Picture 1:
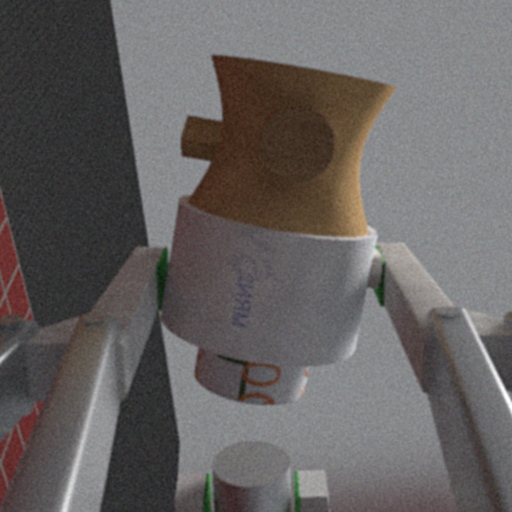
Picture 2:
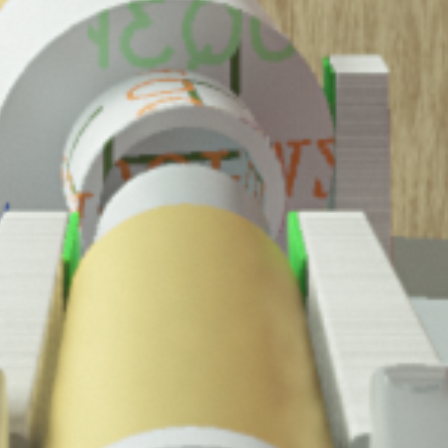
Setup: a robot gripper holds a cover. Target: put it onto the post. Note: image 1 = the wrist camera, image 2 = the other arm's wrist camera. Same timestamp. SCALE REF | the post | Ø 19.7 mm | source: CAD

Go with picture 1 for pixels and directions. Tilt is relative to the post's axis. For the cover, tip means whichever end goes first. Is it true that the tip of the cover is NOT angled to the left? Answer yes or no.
no
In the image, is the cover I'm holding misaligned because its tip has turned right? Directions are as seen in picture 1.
No
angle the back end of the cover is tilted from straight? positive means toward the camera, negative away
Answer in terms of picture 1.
-6°
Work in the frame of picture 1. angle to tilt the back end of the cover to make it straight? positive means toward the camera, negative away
+6°
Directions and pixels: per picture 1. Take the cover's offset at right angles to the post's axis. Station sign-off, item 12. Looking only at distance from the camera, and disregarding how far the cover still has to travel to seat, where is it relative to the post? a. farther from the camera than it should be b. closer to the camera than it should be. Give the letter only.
b
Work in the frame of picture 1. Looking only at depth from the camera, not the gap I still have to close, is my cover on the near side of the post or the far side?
It's on the near side.
